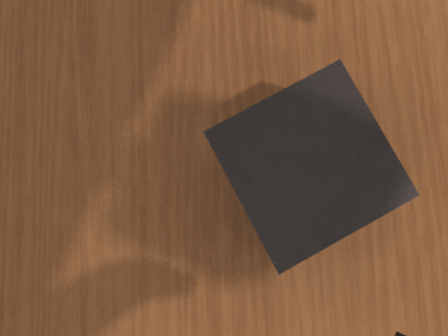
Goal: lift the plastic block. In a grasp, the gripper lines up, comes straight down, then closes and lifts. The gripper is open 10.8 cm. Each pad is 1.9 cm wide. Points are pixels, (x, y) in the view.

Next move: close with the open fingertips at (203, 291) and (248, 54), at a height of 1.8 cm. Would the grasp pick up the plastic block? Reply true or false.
false
